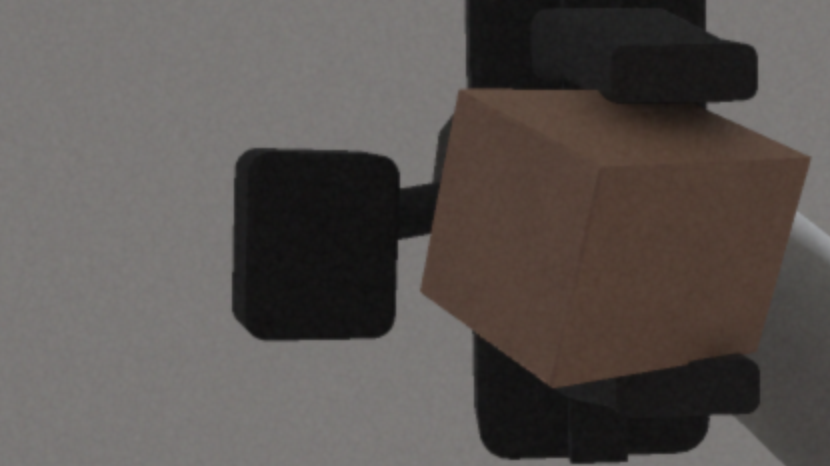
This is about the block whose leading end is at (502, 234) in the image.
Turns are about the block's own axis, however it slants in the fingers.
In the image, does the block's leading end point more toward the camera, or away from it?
Toward
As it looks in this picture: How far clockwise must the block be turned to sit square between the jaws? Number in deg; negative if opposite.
-20
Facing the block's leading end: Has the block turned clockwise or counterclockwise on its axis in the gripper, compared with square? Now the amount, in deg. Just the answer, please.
Clockwise, 20°
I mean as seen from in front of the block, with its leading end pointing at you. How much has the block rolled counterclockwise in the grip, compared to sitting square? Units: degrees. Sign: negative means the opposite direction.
-20
